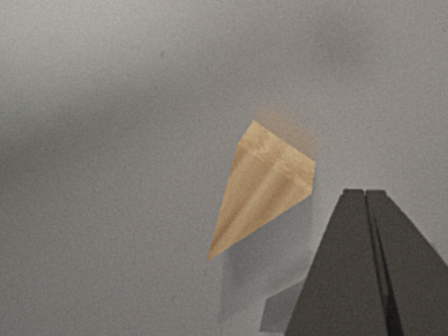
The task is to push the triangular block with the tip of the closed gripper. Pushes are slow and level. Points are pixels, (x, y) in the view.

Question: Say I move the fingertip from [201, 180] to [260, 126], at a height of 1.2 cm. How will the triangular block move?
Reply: It slides, and turns clockwise by about 20° (seen from above).
